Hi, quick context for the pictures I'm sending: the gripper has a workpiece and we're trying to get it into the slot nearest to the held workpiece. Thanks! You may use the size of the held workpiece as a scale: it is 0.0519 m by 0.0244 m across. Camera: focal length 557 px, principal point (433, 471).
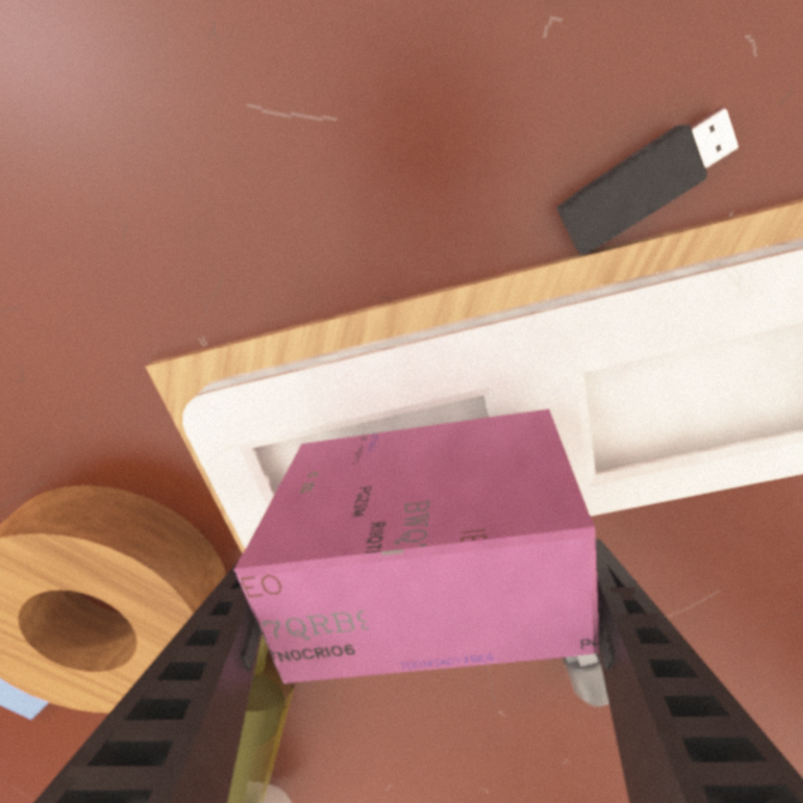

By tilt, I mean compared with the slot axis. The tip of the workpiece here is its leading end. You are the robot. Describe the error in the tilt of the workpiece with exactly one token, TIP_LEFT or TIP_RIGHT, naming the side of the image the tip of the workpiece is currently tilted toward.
TIP_RIGHT
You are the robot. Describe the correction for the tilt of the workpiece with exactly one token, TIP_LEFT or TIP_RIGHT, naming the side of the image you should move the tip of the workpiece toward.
TIP_LEFT
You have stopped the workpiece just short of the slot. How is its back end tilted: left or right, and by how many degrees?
Left, 2.3°
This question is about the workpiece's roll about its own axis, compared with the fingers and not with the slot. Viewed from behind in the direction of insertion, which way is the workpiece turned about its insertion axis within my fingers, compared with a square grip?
Anticlockwise
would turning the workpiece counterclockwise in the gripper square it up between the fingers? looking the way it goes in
no
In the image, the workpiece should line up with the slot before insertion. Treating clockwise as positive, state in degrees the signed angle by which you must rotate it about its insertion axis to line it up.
-4.0°
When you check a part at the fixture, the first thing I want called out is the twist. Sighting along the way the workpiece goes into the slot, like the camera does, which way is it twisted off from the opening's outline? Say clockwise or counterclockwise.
clockwise
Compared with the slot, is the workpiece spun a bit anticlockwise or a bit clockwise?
clockwise
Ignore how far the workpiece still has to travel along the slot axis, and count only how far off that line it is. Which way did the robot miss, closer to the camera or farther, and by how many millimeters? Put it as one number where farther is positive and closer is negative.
-3.7 mm
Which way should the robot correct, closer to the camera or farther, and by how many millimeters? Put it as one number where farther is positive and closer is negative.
+3.7 mm
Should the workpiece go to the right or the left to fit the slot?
It should go to the left.
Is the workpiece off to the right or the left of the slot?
It's off to the right.
